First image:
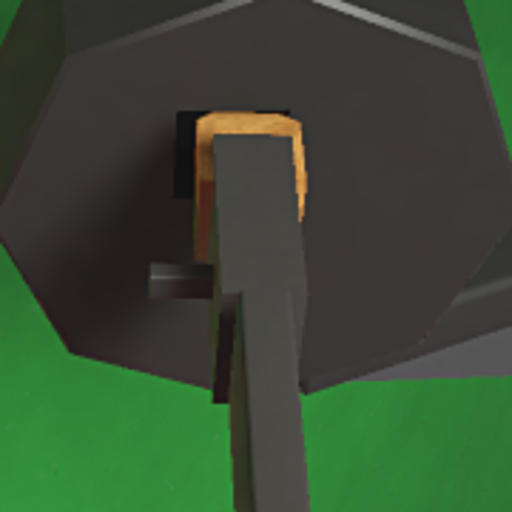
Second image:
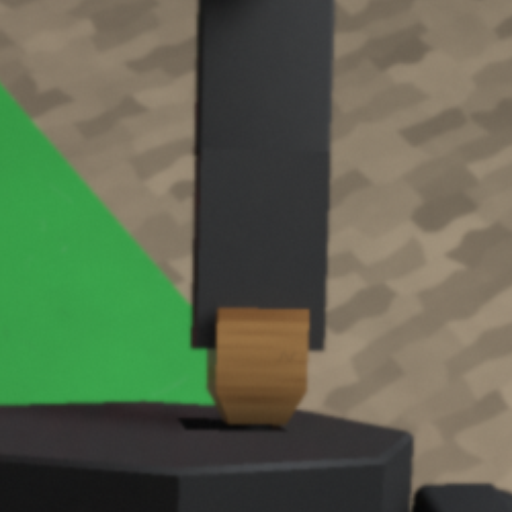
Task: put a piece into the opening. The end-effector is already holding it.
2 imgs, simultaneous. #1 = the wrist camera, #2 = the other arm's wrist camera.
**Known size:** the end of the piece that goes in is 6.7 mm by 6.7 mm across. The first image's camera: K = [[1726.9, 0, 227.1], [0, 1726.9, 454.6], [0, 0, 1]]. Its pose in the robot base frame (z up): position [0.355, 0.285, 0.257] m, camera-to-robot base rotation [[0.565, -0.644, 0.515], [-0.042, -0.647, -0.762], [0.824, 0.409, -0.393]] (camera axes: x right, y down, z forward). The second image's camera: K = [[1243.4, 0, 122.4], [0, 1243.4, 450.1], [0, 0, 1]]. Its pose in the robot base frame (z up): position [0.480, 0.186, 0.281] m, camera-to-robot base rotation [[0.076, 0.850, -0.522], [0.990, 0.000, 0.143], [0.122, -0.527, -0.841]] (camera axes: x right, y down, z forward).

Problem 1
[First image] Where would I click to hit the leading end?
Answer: (243, 137)
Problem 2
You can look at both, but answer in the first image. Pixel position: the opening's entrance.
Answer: (230, 155)
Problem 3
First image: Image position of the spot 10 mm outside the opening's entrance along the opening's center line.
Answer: (245, 255)
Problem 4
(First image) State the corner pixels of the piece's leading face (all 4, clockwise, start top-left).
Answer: (213, 112), (277, 113), (272, 163), (210, 161)
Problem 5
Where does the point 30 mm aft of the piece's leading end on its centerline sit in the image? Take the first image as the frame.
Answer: (267, 477)
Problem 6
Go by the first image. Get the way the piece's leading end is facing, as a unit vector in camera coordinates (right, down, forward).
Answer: [-0.04, -0.76, 0.65]
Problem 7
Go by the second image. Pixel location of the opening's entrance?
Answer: (230, 424)
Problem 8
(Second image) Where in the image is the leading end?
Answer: (253, 422)
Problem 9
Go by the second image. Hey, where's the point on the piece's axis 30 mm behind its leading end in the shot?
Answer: (265, 19)
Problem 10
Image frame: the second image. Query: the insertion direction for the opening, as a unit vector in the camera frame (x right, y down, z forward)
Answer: [-0.02, 0.99, 0.14]
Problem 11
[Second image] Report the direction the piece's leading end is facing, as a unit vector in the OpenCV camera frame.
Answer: [-0.02, 1.00, 0.08]
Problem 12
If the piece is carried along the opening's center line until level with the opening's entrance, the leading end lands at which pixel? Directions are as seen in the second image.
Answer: (253, 426)
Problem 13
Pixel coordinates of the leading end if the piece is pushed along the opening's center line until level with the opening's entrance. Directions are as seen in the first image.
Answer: (243, 135)
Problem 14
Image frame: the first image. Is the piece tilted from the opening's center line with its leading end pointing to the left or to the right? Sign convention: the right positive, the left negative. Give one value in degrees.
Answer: 3
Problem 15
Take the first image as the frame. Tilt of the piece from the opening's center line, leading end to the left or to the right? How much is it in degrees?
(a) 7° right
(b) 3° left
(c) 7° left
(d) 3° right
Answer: d
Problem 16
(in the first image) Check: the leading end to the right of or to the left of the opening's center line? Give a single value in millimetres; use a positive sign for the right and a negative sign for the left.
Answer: 1.1
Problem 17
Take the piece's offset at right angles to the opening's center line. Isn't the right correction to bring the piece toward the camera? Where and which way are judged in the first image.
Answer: No
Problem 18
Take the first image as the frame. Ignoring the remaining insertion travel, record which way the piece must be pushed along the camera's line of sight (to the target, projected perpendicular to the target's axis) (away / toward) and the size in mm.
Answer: Away, 1.5 mm
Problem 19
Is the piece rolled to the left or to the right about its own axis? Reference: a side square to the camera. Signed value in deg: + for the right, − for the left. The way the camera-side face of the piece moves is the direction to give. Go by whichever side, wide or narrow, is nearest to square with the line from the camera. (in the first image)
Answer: 7
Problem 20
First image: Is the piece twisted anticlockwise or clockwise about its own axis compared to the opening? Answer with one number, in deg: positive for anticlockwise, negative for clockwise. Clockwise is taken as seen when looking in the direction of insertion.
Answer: 0
